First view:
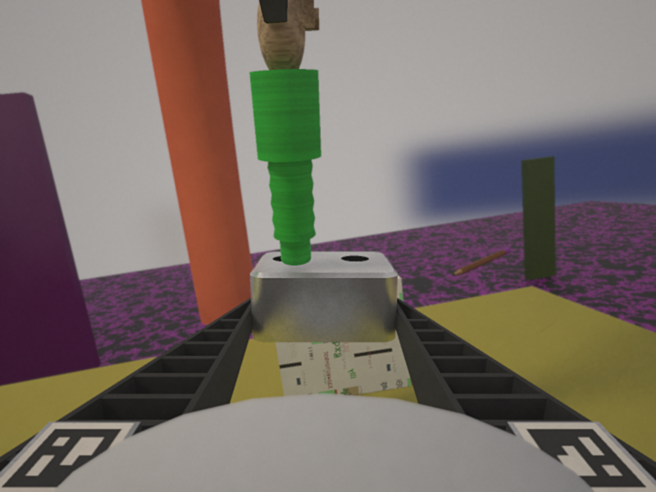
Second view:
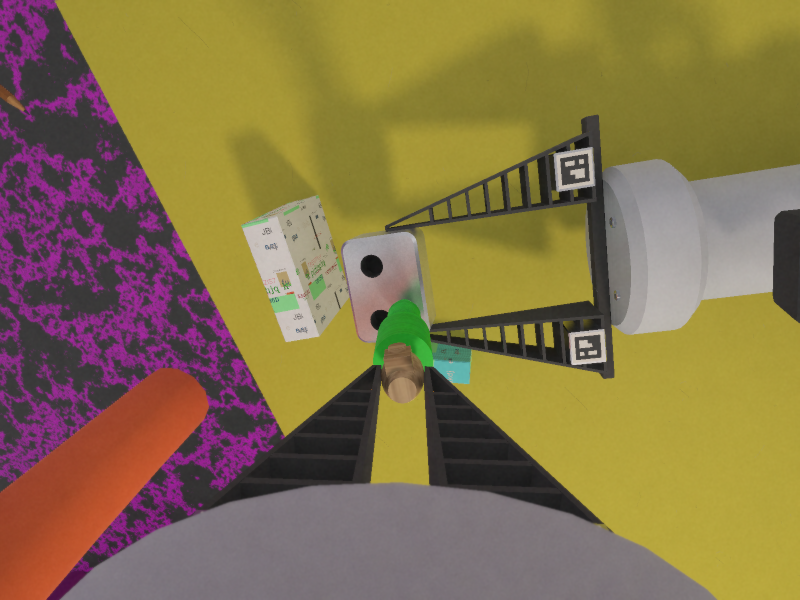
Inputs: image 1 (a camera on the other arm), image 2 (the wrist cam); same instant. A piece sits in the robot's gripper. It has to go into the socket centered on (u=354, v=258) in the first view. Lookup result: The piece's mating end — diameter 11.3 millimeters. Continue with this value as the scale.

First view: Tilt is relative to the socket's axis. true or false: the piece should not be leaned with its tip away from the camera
true

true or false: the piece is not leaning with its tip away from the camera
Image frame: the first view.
false

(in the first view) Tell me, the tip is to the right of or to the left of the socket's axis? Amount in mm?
left, 23.1 mm

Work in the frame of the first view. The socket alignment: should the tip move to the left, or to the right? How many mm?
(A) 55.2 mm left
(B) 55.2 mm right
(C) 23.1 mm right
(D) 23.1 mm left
C

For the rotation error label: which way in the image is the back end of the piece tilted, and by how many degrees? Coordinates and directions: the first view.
Left, 2°

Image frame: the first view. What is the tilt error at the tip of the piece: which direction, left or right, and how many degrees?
Right, 2°

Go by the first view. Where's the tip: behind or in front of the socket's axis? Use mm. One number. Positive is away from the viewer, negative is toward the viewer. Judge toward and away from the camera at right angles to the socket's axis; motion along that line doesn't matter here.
-13.5

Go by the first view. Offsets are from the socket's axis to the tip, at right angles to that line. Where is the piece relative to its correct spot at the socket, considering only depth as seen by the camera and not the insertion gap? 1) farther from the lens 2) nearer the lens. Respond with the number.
2
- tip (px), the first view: [296, 259]
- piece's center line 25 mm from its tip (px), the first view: [292, 194]
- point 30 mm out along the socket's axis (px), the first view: [356, 184]
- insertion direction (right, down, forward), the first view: [0.00, 0.98, 0.19]
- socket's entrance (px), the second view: [371, 266]
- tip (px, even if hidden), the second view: [404, 310]
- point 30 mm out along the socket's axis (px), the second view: [353, 279]
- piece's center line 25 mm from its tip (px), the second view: [403, 326]
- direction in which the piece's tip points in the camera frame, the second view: [0.03, -0.27, 0.96]
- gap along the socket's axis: 2.6 mm
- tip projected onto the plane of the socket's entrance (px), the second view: [405, 308]
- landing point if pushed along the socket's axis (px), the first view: [296, 266]
